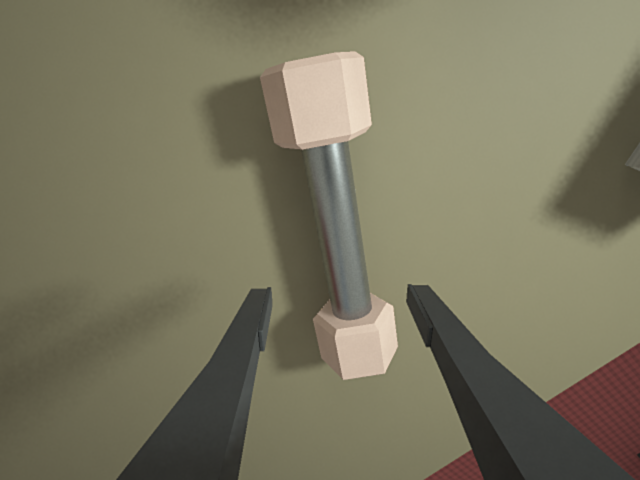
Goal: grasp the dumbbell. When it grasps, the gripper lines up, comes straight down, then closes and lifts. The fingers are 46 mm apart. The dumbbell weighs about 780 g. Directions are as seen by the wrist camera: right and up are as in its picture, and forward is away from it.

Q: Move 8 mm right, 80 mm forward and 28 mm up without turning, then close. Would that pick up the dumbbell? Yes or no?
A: Yes
